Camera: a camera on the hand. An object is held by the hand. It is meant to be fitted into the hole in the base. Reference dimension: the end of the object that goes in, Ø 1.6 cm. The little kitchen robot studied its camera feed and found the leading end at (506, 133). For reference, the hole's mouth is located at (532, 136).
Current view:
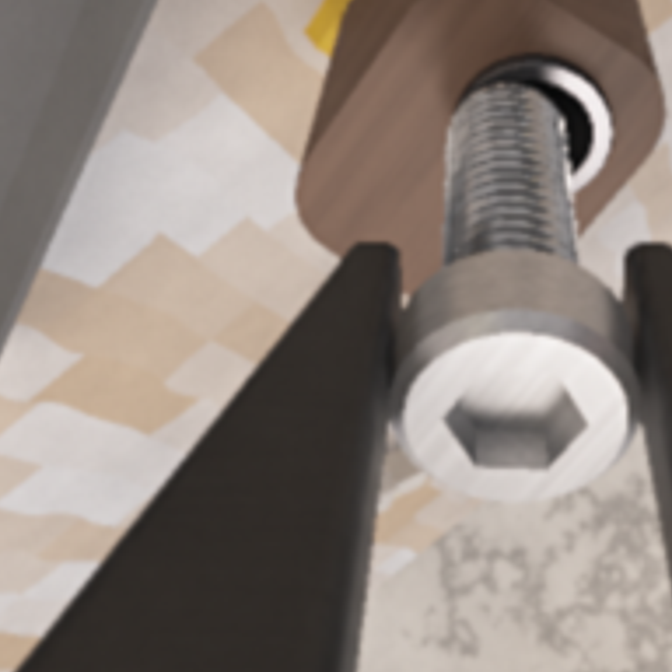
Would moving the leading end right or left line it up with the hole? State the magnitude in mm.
Right, 3.6 mm
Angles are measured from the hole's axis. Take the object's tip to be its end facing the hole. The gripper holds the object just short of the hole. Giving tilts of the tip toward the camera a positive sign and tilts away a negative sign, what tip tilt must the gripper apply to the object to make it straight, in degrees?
-2°
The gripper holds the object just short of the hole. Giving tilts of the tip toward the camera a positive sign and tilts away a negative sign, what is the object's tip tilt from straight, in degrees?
+2°
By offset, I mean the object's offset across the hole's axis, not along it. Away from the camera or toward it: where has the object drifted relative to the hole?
Toward it
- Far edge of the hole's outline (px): (534, 190)
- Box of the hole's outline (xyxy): [469, 79, 595, 190]
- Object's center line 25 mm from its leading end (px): (509, 236)
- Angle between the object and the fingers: 6 deg
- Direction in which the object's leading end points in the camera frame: [0.02, -0.52, 0.86]
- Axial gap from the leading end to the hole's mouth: 1.8 mm
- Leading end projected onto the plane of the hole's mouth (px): (505, 127)
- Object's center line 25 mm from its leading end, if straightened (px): (507, 231)
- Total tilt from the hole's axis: 2 deg
